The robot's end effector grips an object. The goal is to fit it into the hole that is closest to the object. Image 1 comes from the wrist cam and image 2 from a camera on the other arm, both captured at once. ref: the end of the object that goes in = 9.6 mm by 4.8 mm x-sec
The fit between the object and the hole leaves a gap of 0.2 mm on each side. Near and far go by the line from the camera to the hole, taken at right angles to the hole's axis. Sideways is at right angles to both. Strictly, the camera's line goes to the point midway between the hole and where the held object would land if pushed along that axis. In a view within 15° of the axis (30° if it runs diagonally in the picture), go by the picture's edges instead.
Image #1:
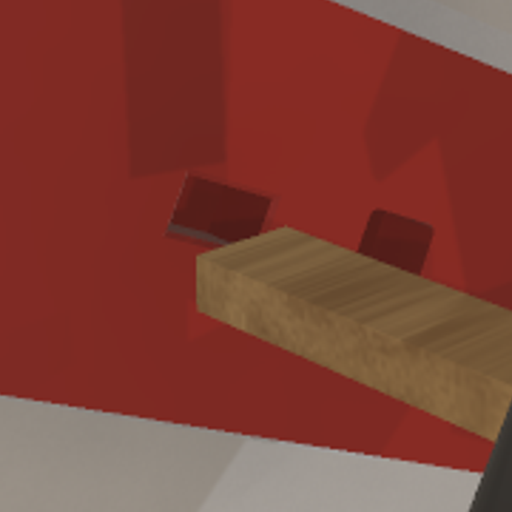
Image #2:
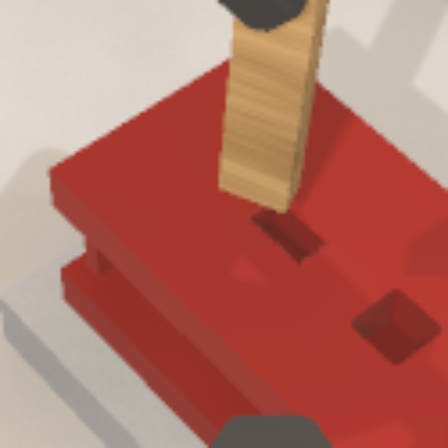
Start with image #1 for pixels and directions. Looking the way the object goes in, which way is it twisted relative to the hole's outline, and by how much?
Counterclockwise, 26°
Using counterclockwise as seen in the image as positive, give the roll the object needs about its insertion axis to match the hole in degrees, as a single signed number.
-26
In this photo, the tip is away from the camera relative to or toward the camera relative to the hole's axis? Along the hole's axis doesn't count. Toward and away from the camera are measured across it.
toward
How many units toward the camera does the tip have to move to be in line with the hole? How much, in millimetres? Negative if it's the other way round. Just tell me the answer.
-2.5
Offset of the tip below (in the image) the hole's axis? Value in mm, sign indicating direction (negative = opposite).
3.4
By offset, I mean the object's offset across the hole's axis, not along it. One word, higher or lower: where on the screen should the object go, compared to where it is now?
higher
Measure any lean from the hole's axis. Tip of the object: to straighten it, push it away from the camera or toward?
Away
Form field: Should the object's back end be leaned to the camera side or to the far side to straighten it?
The back end should be leaned 4° to the camera side.
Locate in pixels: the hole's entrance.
[224, 215]
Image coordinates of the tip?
[242, 267]
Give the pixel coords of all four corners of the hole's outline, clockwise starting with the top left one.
[191, 175], [275, 200], [256, 254], [170, 232]
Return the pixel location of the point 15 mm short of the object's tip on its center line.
[363, 316]
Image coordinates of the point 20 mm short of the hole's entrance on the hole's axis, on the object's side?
[366, 275]
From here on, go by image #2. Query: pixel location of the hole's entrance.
[287, 228]
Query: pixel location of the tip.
[258, 187]
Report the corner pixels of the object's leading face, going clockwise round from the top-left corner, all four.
[232, 161], [298, 187], [285, 213], [217, 187]
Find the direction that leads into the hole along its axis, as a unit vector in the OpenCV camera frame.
[-0.02, 0.60, 0.80]
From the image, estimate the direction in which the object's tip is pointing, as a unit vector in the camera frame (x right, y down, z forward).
[-0.08, 0.56, 0.82]
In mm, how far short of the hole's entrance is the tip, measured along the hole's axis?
8.3 mm
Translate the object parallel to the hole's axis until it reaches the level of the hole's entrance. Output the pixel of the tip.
[256, 227]
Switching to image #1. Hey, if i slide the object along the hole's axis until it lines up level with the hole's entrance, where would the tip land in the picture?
[187, 242]
